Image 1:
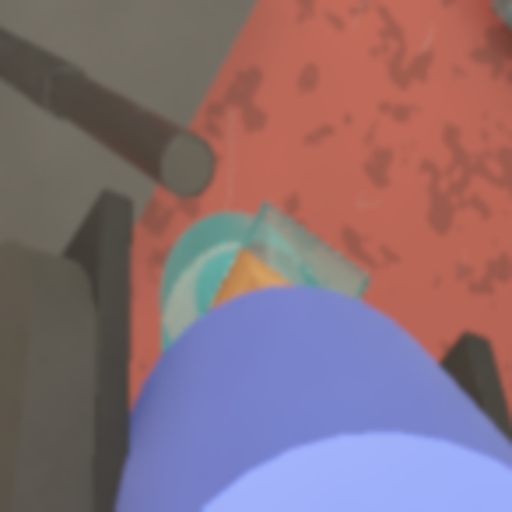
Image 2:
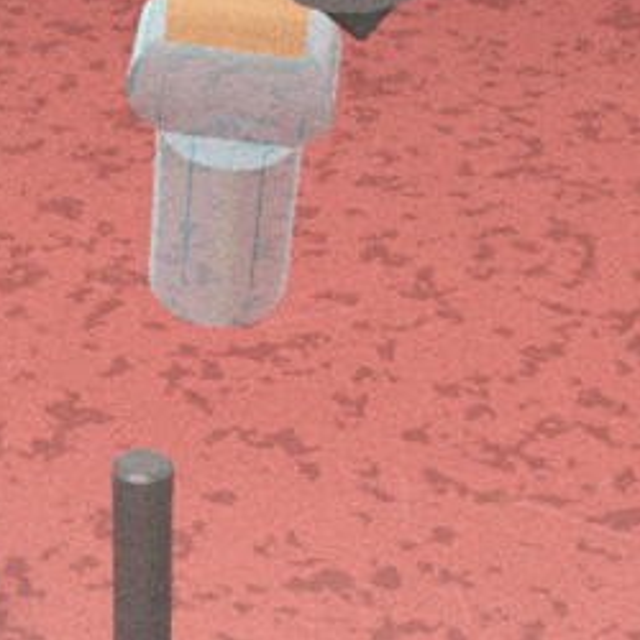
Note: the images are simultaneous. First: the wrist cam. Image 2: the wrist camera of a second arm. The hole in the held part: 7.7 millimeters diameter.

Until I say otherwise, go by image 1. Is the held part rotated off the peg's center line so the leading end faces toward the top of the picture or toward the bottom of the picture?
Down
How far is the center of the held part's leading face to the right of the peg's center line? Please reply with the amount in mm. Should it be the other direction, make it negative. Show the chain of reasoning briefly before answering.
Leading end at [232, 294], peg at [190, 167]
Gap along the axis ≈ 23.1 mm
Pushed straight on, it lands at [164, 238]
Its miss has a component of 25.5 px to the left
Scale that way ≈ 7.96 px/mm
Offset = 25.5 / 7.96 = 3.2 mm
=> -3.2
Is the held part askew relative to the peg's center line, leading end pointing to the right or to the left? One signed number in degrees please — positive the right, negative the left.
17
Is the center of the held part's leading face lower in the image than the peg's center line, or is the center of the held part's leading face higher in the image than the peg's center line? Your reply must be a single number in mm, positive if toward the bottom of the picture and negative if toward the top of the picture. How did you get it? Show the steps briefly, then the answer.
Leading end at [232, 294], peg at [190, 167]
Gap along the axis ≈ 23.1 mm
Pushed straight on, it lands at [164, 238]
Its miss has a component of 69.8 px toward the bottom of the picture
Scale that way ≈ 9.42 px/mm
Offset = 69.8 / 9.42 = 7.4 mm
=> 7.4
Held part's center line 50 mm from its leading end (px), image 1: [277, 432]
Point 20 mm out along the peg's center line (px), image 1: [249, 203]
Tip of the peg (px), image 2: [142, 461]
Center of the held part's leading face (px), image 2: [217, 279]
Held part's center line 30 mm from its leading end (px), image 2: [235, 63]
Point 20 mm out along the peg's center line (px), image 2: [142, 306]
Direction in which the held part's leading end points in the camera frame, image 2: [-0.09, 0.62, 0.78]
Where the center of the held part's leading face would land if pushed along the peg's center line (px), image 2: [213, 460]
